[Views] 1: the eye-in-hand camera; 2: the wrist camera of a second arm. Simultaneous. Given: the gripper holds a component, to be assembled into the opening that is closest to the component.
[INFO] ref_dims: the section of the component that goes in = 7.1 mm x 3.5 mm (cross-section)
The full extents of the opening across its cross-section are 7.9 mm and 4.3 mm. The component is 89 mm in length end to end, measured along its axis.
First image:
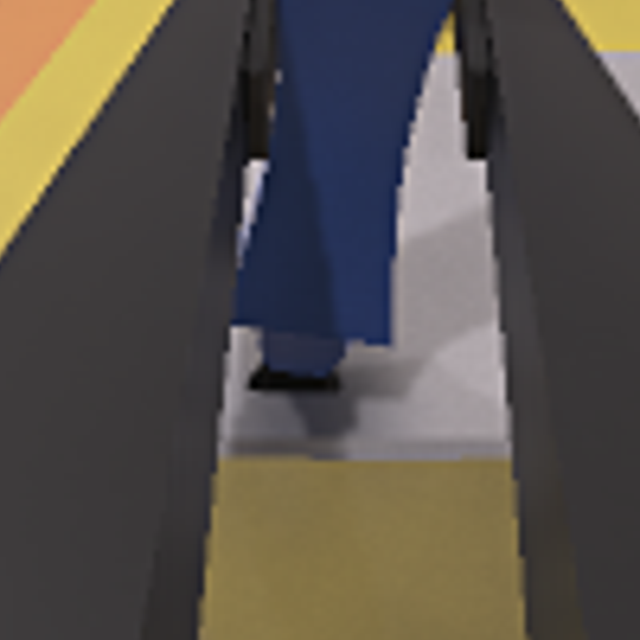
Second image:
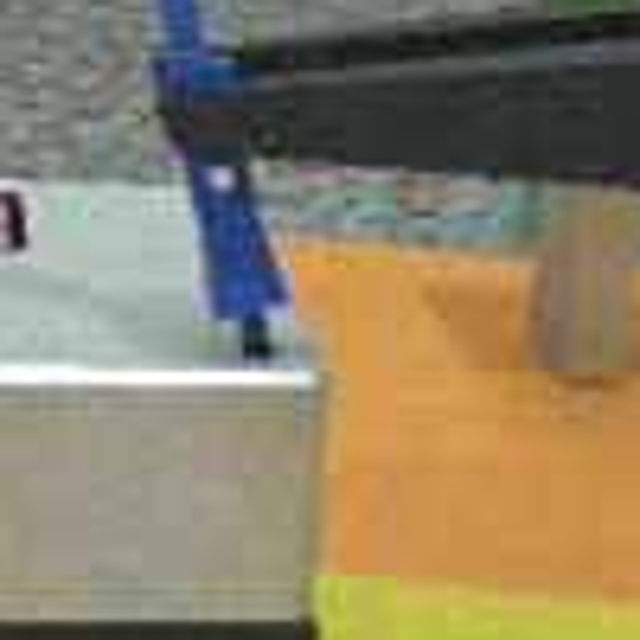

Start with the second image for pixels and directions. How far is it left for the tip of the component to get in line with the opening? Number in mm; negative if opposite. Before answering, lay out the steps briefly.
Lower end at (256, 344), opening at (258, 350)
Gap along the axis ≈ 0.6 mm
Pushed straight in, it lands at (256, 349)
Its miss has a component of 1.5 px left
Scale that way ≈ 7.81 px/mm
Offset = 1.5 / 7.81 = 0.2 mm
Answer: -0.2
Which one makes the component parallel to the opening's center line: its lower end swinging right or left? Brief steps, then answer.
Lower end at (256, 344)
30 mm back along its center line: (201, 113)
If it were straight, that would be at (272, 111)
The difference has a component of 71.5 px left
At about 8.1 px/mm, that's 71.5 / 8.1 = 8.8 mm
Its upper end leans asin(8.8 / 30) = 17° that way, so its lower end points right
Answer: Left
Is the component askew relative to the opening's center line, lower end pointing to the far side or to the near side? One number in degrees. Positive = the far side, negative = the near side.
-7
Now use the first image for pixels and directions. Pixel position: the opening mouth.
(295, 374)
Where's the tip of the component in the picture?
(297, 367)
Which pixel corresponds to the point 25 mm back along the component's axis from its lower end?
(347, 78)
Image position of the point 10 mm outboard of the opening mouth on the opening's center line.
(292, 280)
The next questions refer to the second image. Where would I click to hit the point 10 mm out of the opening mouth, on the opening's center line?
(263, 274)
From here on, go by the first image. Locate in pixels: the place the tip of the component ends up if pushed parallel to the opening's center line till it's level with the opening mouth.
(297, 373)
